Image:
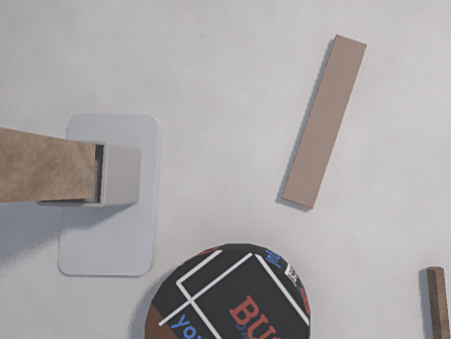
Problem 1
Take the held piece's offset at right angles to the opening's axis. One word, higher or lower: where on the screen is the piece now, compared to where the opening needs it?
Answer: higher

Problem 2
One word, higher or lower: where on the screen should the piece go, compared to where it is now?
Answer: lower

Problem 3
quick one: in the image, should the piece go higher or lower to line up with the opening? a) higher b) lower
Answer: b
